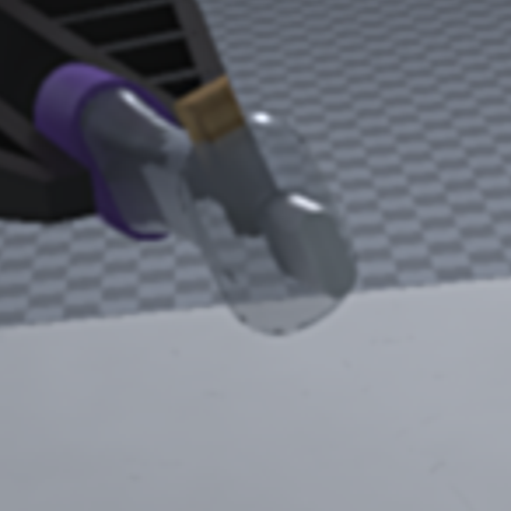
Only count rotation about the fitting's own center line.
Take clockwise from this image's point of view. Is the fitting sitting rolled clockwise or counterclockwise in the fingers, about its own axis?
counterclockwise
